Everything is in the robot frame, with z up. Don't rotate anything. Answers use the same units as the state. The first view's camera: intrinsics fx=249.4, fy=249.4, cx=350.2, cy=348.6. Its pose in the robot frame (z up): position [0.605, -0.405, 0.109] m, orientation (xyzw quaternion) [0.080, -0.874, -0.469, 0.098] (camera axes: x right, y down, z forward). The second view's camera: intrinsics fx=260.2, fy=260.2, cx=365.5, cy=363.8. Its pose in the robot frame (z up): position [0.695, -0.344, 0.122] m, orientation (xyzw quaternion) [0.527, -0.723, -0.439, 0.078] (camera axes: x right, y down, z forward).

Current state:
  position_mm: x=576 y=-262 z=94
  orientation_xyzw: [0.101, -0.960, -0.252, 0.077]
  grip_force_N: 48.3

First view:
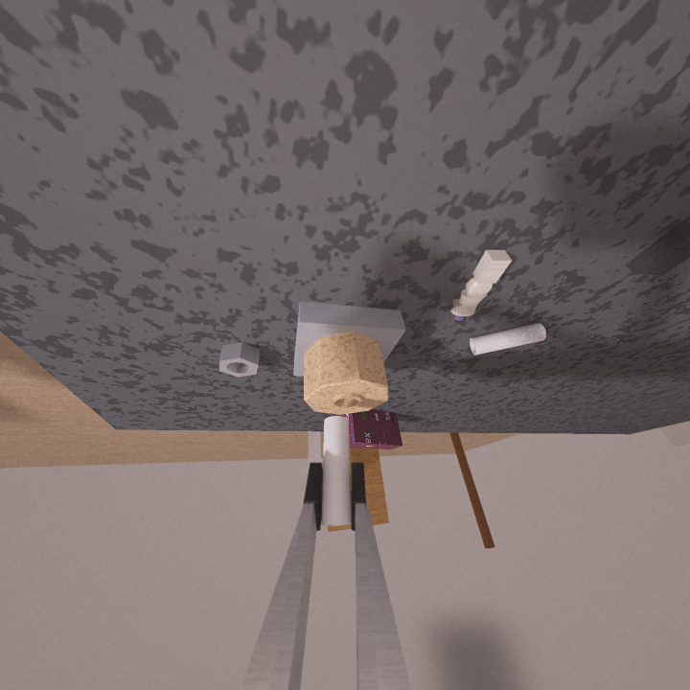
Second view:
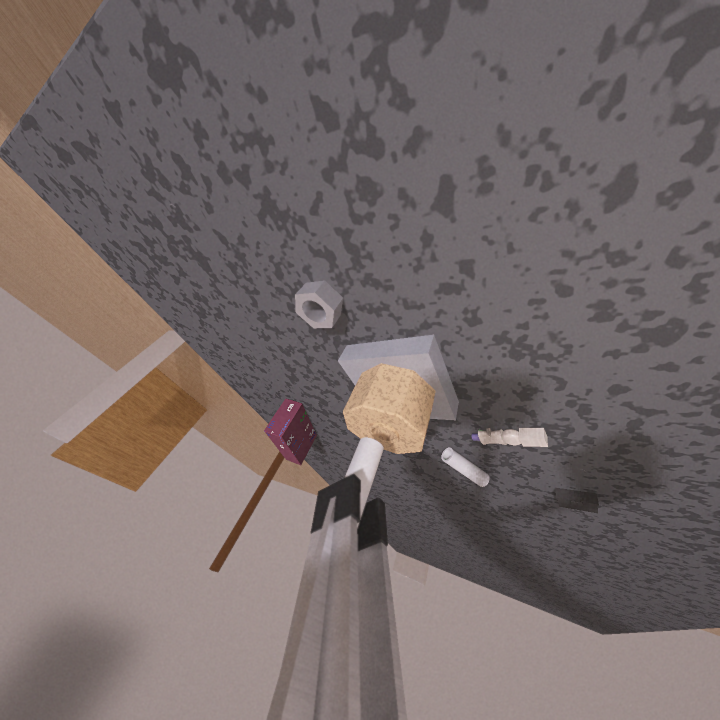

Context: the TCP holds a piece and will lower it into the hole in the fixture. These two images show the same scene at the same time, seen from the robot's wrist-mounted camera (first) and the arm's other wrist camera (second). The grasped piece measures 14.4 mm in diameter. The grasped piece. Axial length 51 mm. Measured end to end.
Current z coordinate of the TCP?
94
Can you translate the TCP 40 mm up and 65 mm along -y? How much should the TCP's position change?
x=0 y=-65 z=40
